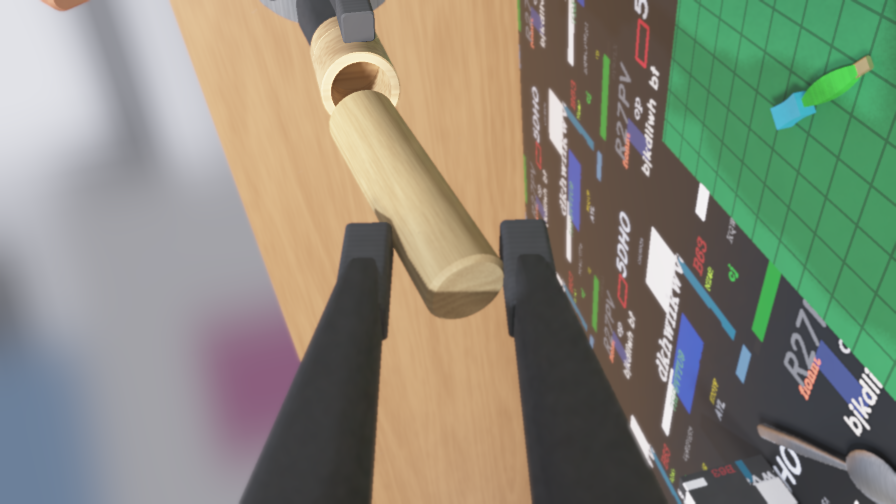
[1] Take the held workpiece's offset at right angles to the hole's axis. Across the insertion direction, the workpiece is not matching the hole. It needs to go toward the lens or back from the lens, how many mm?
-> Back from the lens, 4.8 mm.
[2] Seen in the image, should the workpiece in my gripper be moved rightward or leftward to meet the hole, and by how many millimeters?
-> Rightward, 2.5 mm
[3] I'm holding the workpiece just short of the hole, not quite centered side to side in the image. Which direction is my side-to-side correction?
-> Rightward.
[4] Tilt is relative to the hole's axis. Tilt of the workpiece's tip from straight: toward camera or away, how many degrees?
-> Toward, 11°
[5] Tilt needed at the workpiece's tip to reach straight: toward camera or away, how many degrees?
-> Away, 11°
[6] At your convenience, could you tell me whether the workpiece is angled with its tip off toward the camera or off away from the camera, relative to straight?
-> Toward
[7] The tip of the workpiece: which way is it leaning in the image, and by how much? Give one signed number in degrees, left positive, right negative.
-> 7°
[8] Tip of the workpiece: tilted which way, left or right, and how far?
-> 7° to the left
